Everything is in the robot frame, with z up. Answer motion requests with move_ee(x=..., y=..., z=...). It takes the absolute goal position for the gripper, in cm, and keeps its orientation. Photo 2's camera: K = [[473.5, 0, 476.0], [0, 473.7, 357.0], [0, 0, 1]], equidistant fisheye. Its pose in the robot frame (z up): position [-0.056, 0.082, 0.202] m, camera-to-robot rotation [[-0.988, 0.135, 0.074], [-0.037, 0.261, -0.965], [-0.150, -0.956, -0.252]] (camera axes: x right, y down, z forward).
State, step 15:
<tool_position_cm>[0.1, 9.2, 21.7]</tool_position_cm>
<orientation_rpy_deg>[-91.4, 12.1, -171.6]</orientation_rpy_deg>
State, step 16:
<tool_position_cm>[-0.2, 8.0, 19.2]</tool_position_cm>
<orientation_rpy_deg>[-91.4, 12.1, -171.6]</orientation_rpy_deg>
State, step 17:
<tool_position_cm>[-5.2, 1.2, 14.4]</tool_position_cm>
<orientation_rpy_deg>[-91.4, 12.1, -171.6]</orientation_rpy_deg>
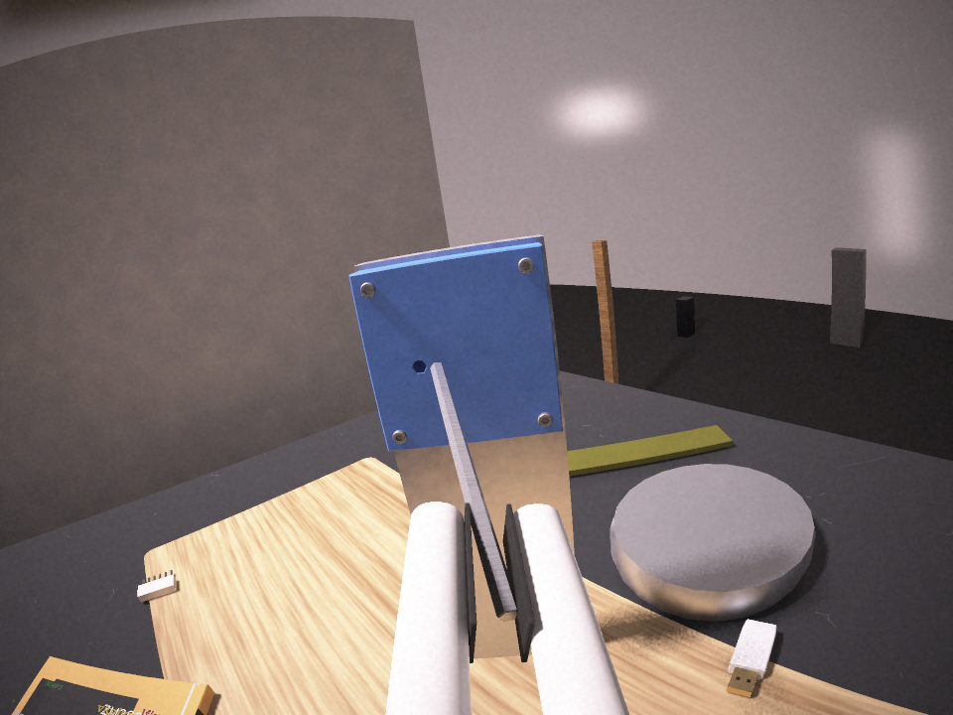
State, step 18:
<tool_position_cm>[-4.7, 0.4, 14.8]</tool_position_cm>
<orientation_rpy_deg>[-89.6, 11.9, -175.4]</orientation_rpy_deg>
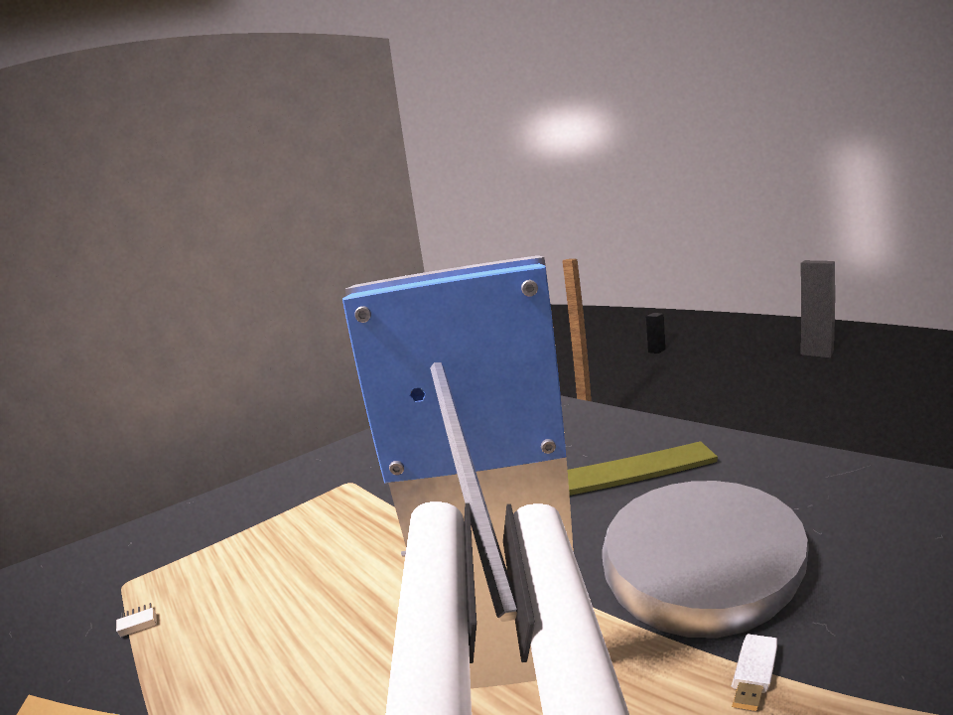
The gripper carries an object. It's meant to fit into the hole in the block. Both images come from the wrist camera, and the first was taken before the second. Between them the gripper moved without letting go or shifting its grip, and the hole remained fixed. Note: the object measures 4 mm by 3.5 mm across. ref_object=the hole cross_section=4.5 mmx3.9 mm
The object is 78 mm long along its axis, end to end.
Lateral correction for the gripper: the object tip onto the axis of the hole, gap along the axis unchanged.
move_ee(x=-3.9, y=0.4, z=13.9)

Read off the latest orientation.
[-89.6, 11.9, -175.4]

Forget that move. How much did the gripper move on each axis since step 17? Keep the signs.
[0.5, -0.8, 0.4]
